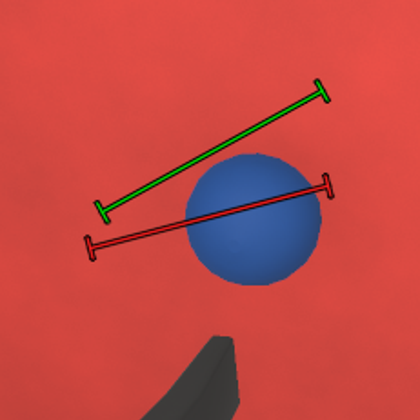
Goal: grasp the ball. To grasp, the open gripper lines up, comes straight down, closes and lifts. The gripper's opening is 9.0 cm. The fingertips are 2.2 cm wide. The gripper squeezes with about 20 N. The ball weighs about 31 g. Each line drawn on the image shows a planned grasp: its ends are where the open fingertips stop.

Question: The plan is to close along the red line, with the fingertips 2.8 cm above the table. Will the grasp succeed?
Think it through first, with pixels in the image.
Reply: Open fingertips: (90, 248) and (328, 185)
Way in: clear.
The fingers overlap it by 1.8 cm from their tips.
Width at the pads: 4.4 cm
Once gripped, the pads press on it about 10° from head-on.
Weight: about 31 g
Center of mass: (255, 220), 0.7 cm horizontally from the middle of where it's gripped
The pads can hold that.
Answer: Yes
